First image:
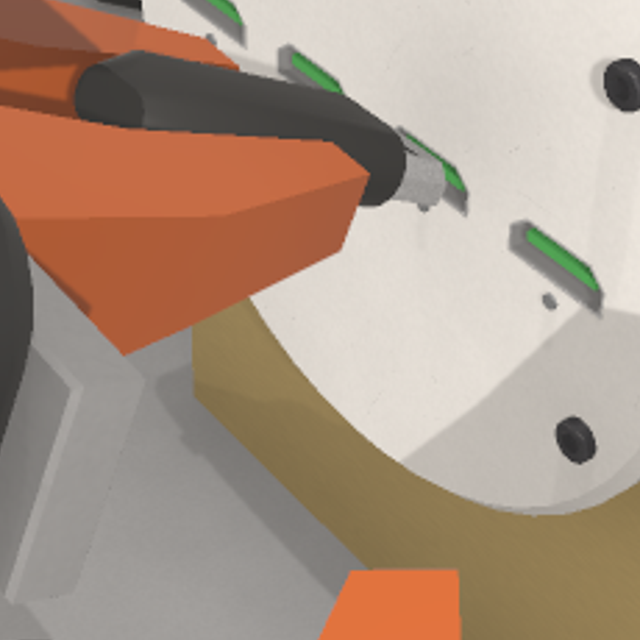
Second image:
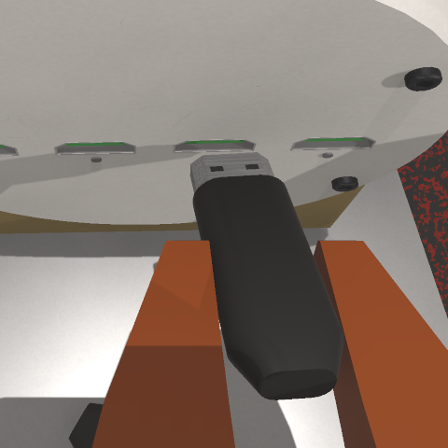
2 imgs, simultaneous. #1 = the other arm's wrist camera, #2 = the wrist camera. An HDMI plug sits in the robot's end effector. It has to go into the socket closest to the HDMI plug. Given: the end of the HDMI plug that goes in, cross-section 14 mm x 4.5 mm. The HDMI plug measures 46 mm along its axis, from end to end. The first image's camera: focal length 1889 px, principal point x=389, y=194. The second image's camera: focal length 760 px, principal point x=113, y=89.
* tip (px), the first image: x=405, y=159
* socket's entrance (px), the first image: x=427, y=166
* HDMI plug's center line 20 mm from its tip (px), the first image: x=289, y=138
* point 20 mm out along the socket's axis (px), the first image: x=287, y=224
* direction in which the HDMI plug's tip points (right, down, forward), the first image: [0.61, 0.10, 0.78]
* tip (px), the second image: x=228, y=162
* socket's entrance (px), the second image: x=214, y=145
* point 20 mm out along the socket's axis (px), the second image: x=223, y=251
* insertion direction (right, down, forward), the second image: [-0.01, -0.89, 0.45]
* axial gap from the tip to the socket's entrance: 5 mm
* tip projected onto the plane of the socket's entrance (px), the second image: x=226, y=137
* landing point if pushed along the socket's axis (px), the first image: x=438, y=145

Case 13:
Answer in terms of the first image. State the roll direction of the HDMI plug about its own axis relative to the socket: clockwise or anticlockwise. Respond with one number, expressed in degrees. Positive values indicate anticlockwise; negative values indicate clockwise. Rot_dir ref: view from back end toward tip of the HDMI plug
-1

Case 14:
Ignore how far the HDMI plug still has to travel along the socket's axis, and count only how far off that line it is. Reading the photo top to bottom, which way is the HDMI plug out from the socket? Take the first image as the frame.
Toward the top

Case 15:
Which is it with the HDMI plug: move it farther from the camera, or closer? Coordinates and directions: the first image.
Move it farther from the camera, 4 mm.

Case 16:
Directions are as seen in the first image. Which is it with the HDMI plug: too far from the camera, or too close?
Too close to the camera, 4 mm.

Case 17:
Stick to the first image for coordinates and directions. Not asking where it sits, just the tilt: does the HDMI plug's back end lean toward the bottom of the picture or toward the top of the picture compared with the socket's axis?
up

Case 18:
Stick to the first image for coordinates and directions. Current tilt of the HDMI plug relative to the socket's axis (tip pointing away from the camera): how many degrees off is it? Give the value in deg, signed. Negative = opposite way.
24
